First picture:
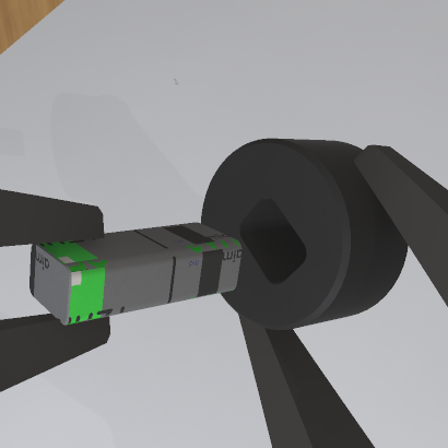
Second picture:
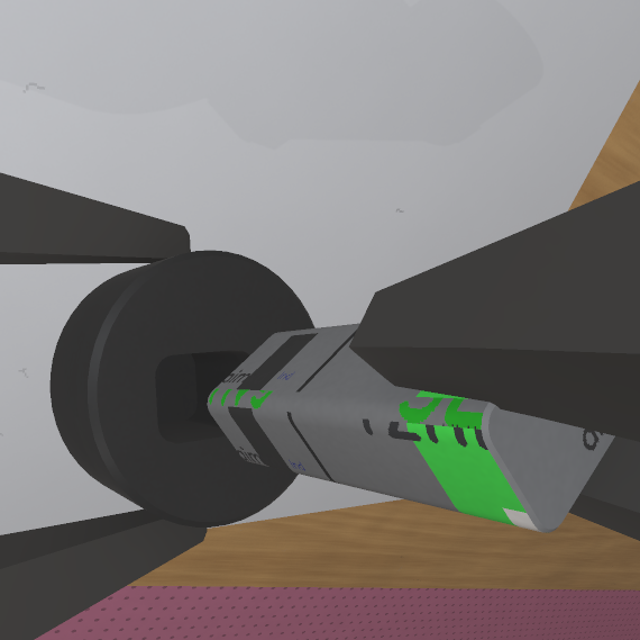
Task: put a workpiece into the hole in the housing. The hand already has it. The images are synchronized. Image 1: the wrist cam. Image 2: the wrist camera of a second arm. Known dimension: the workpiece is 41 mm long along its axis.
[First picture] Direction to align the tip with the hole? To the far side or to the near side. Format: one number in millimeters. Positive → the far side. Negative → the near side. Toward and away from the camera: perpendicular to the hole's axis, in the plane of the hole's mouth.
-0.4
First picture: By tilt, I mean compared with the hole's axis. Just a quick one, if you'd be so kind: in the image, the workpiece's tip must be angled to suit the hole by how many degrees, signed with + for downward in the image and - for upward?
+2°
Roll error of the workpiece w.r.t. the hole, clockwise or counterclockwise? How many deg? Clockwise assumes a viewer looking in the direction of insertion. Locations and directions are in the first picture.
Counterclockwise, 34 degrees
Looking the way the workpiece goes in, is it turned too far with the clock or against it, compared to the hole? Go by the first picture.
Against it
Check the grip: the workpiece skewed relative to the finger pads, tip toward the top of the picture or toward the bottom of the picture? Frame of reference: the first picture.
Up
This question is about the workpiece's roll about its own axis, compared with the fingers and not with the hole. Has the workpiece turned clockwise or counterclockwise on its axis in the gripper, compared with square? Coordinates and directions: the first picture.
Clockwise
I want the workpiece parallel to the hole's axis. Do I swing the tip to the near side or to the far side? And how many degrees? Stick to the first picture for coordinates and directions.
Far side, 1 degree
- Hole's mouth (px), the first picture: (271, 240)
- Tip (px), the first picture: (214, 255)
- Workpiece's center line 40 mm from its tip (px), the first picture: (53, 281)
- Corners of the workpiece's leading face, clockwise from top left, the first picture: (193, 219), (244, 242), (236, 293), (187, 266)
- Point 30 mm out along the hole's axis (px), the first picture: (173, 250)
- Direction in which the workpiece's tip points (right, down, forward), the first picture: [0.85, -0.09, 0.52]
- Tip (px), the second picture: (264, 395)
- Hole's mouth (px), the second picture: (208, 395)
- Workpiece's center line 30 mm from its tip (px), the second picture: (445, 405)
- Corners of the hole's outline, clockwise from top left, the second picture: (153, 356), (253, 348), (258, 431), (159, 446)
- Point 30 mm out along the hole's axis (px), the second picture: (331, 412)
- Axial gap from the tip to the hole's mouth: 18.2 mm
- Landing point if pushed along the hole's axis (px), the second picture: (200, 388)
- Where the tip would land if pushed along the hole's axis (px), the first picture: (270, 248)
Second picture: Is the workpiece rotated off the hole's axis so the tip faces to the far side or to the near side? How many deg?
Far side, 2 degrees
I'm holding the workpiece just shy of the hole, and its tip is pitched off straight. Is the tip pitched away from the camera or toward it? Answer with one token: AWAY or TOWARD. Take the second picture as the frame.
AWAY
